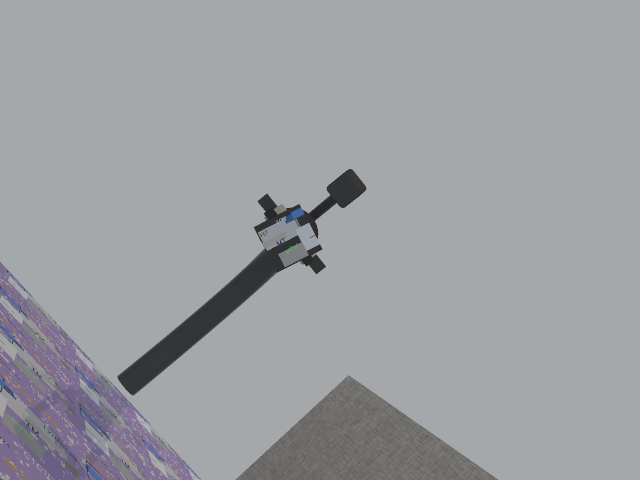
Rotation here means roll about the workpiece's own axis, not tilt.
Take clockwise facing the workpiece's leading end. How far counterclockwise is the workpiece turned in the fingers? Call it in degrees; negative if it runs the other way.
-12

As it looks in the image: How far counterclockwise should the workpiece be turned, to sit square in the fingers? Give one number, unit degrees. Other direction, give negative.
12
